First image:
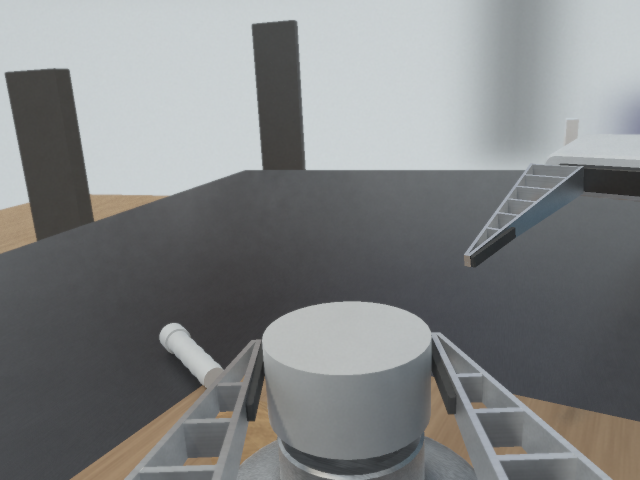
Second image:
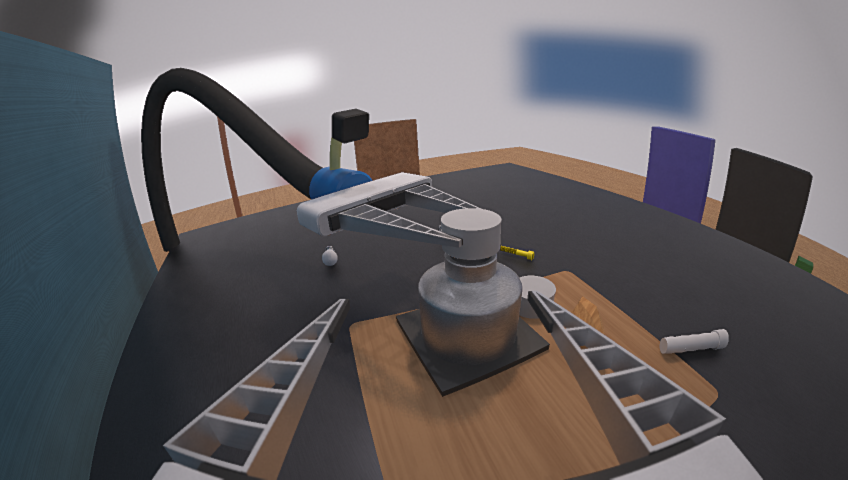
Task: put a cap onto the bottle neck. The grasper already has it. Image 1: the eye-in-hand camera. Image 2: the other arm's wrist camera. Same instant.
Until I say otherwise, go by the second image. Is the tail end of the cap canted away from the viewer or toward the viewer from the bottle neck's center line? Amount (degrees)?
0°
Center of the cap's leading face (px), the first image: (348, 408)
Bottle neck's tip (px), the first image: (350, 427)
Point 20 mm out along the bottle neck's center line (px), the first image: (347, 369)
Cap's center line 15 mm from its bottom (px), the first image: (347, 363)
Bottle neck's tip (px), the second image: (470, 253)
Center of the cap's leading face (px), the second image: (471, 246)
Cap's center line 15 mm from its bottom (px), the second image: (471, 229)
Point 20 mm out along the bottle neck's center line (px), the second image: (470, 231)
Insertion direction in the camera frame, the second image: [0.06, 0.91, 0.42]
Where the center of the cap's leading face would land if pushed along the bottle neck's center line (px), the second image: (470, 253)
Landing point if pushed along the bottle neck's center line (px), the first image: (349, 427)
